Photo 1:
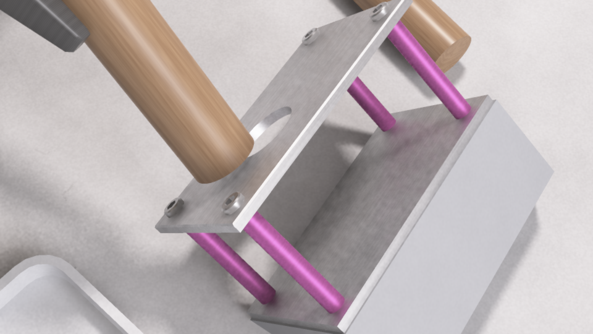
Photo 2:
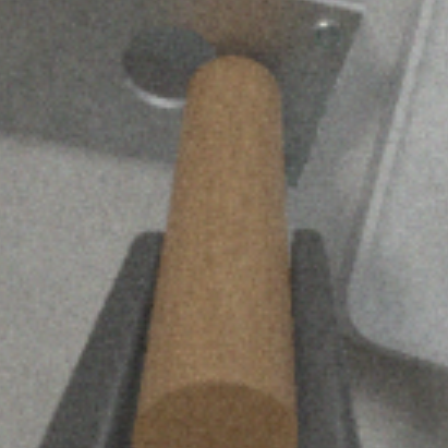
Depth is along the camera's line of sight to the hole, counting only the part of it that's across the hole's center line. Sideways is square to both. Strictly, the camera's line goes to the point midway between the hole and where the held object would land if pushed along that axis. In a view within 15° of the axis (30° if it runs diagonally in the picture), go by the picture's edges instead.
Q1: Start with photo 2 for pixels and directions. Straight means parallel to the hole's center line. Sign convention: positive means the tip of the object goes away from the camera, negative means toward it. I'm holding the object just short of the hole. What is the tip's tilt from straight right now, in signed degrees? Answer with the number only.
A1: 9
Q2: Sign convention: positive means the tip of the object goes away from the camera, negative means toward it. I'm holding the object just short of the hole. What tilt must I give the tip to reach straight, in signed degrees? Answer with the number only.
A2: -9
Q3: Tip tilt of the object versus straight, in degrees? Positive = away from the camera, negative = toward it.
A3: +9°
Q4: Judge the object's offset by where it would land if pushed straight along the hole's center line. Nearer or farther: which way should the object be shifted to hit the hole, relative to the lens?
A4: Nearer
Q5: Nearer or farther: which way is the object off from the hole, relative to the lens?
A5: Farther
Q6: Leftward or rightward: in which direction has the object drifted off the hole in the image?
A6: Rightward
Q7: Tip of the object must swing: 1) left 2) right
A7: 1
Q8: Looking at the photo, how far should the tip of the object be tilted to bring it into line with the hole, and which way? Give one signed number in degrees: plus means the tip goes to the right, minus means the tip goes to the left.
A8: -2°
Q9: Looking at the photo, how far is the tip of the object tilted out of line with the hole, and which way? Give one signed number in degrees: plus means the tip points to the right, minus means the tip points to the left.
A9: 2°
